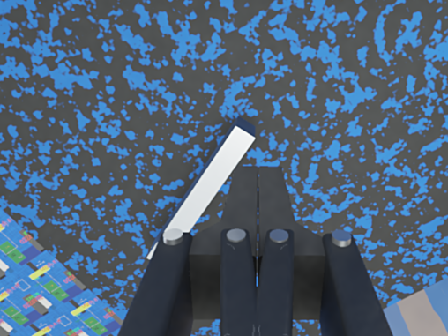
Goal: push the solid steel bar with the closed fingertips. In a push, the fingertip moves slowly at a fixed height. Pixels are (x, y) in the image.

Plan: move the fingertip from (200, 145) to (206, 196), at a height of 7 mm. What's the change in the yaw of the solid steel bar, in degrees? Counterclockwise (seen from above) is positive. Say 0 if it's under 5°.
-22
